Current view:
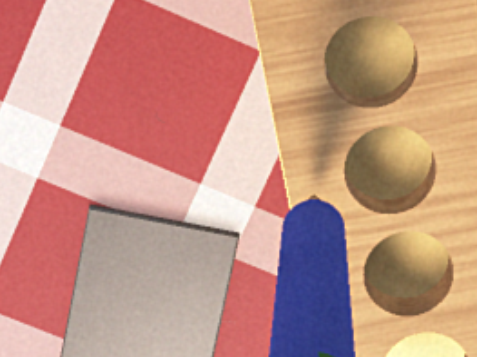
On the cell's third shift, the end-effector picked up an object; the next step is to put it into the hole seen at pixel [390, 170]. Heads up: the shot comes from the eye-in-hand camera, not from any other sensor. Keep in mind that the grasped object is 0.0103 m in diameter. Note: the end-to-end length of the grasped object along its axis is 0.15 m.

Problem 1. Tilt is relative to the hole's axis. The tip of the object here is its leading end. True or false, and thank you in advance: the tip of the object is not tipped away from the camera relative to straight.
False
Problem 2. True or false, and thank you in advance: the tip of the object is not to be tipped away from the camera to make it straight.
True
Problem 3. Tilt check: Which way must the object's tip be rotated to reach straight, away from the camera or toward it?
The tip must be rotated 3° toward the camera.
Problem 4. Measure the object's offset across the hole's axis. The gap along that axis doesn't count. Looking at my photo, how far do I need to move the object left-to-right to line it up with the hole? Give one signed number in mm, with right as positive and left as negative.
+14.1 mm
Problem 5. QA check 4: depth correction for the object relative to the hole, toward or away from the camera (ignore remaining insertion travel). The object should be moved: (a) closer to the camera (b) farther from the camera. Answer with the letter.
a
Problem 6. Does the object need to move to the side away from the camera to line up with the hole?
No
